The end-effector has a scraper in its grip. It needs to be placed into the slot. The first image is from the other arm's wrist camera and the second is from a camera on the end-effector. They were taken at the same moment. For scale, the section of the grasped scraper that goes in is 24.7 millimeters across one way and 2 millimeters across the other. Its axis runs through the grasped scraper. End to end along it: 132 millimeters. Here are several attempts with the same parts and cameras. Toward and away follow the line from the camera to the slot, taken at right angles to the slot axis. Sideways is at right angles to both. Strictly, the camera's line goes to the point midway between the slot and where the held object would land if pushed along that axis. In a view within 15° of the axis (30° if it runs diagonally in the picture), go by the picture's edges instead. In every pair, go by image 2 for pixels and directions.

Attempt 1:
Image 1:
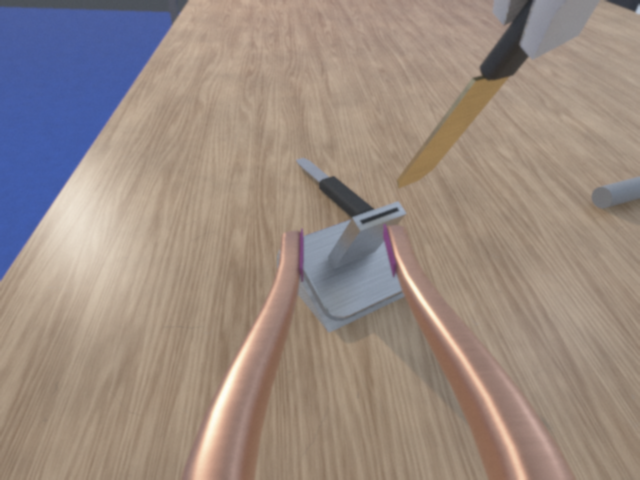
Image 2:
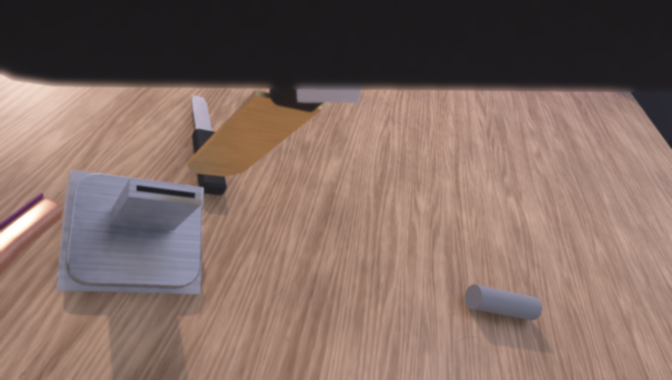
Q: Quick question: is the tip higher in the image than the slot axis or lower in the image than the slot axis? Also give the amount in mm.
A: 5.7 mm higher
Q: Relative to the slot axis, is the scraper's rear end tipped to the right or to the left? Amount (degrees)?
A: 2° right
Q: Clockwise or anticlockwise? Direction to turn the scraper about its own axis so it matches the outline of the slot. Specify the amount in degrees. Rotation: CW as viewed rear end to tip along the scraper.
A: 3° clockwise
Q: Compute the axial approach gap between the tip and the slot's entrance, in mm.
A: 16.5

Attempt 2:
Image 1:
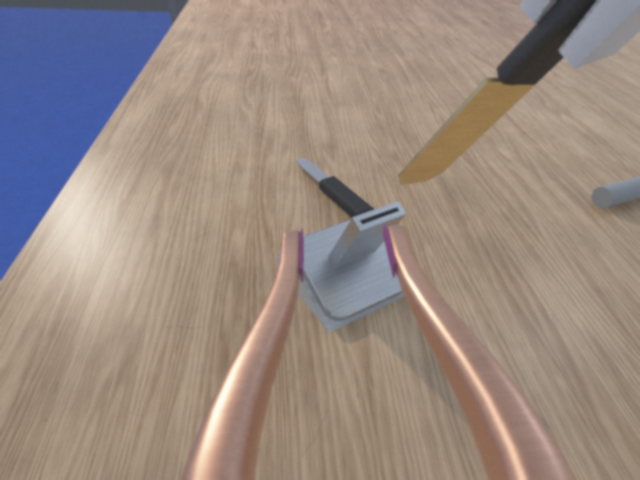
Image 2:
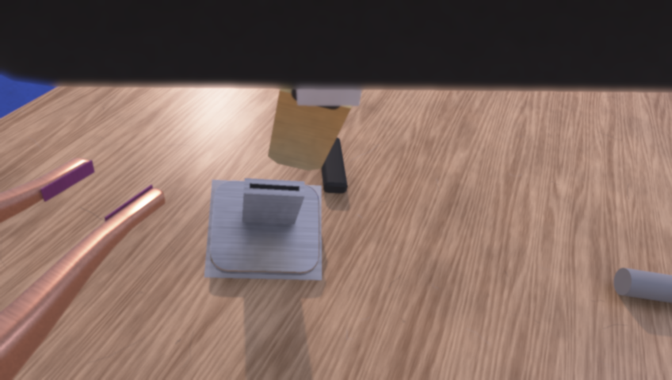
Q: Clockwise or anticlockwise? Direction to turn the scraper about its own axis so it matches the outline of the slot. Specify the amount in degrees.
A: 10° anticlockwise
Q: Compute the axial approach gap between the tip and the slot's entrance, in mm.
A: 27.6

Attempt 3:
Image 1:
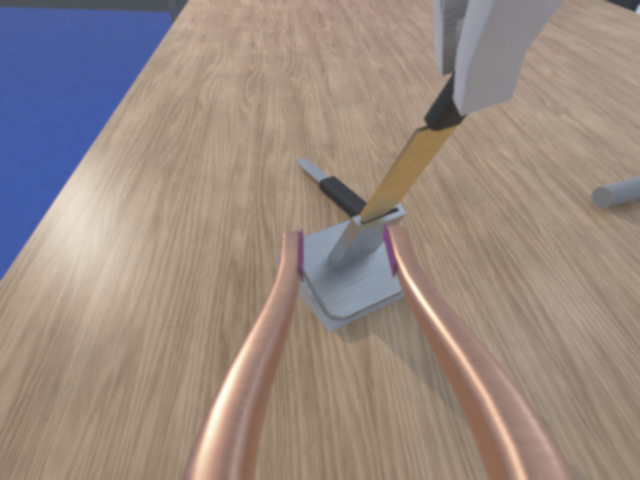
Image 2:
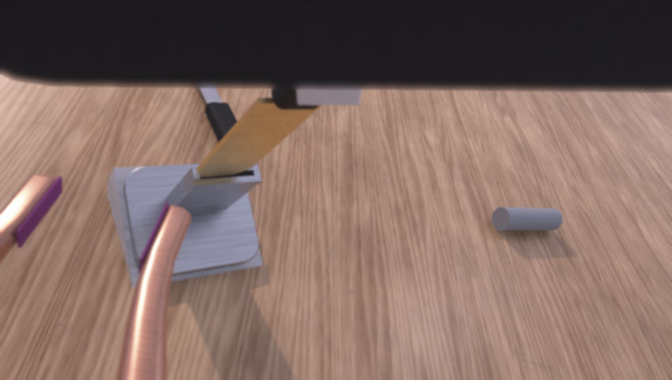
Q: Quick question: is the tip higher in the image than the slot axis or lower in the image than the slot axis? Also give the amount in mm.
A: 1.3 mm lower
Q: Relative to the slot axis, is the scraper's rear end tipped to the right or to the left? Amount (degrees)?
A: 0°
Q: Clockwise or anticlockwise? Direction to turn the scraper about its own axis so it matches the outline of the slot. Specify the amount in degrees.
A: 2° clockwise
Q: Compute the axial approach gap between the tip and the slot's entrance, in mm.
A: 0.1

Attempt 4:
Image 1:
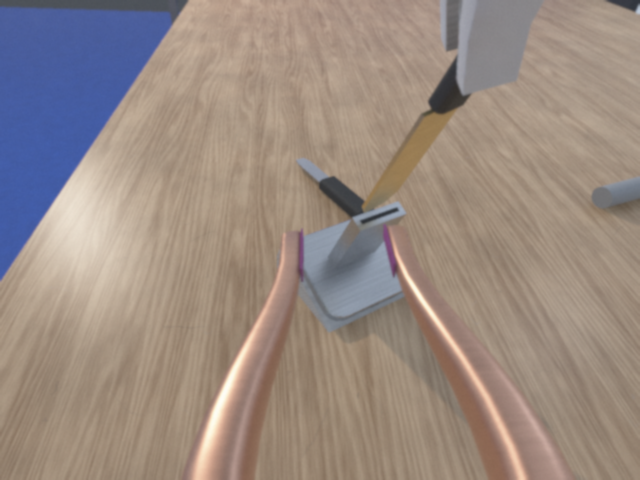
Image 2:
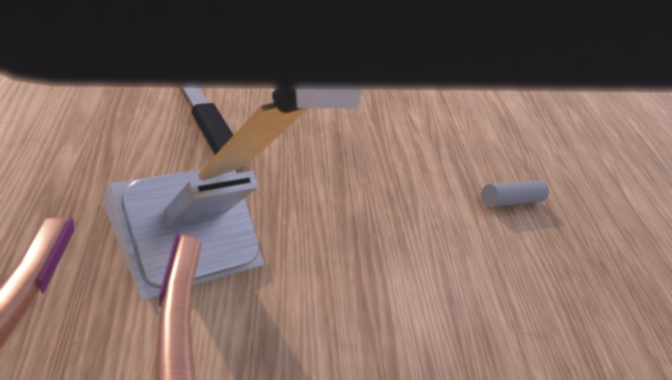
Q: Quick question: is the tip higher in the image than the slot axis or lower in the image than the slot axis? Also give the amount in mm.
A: 1.1 mm higher
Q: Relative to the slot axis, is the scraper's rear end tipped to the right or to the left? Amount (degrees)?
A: 0°
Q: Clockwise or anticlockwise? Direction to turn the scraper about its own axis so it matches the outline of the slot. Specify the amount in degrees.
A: 9° clockwise
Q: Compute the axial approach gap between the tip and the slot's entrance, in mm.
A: 6.4

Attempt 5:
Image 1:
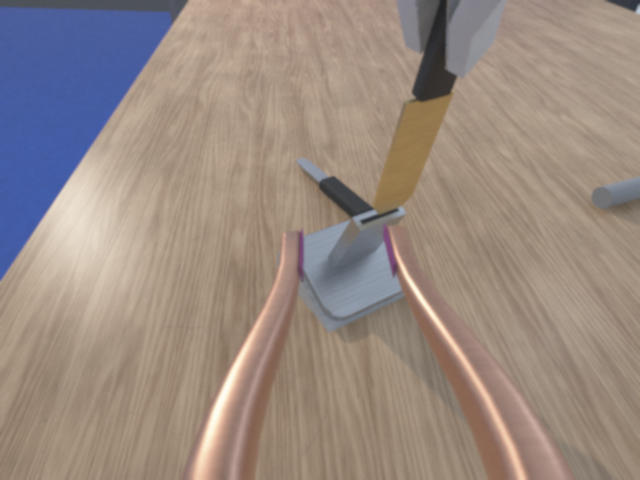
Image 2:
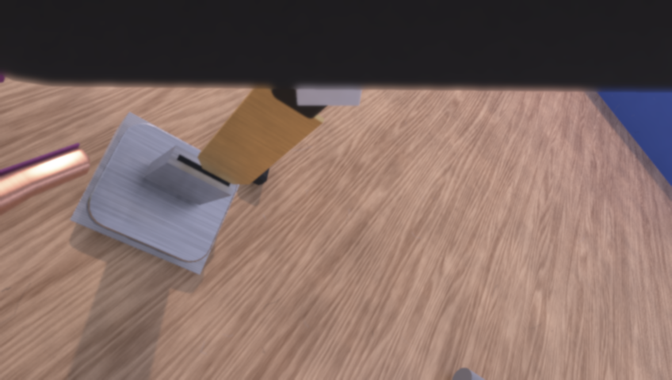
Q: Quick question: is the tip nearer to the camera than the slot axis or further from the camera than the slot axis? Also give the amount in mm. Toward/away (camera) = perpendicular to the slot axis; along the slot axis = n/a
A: 4.0 mm further
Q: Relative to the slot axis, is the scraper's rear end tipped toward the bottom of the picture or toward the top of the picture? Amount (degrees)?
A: 10° up
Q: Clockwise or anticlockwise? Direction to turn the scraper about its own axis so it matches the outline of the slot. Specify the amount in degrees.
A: 2° anticlockwise
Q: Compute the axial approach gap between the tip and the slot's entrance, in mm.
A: 1.8

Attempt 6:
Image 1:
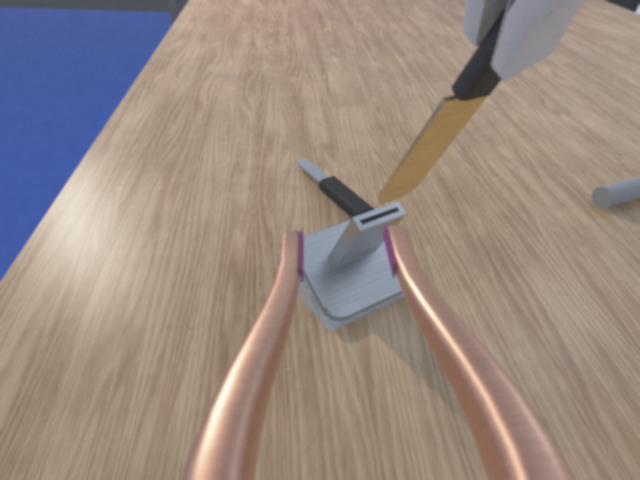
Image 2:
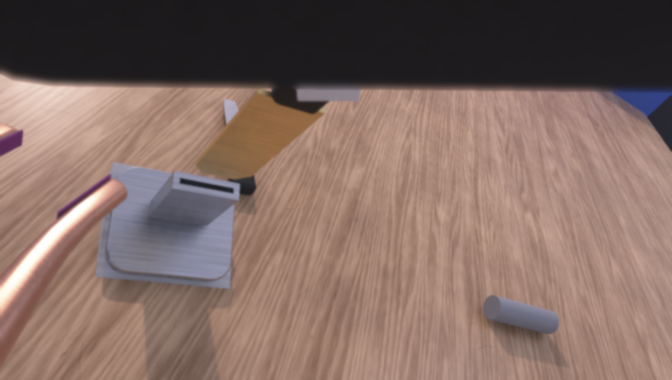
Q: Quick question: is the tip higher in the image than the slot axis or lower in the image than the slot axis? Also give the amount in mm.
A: 0.0 mm
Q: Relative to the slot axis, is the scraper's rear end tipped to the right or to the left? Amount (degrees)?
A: 0°
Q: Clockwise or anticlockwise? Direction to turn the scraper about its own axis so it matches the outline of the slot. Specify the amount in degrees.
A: 0°
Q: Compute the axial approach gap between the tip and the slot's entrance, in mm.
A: 14.7
